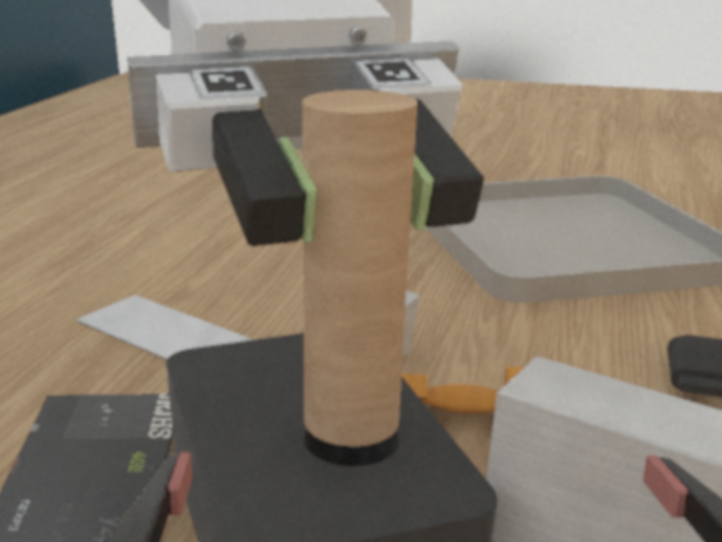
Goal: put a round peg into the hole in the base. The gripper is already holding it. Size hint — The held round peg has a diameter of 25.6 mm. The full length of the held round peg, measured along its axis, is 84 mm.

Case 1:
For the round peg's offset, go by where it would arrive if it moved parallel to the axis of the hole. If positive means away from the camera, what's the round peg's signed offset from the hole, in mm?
-2 mm
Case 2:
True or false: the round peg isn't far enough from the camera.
True
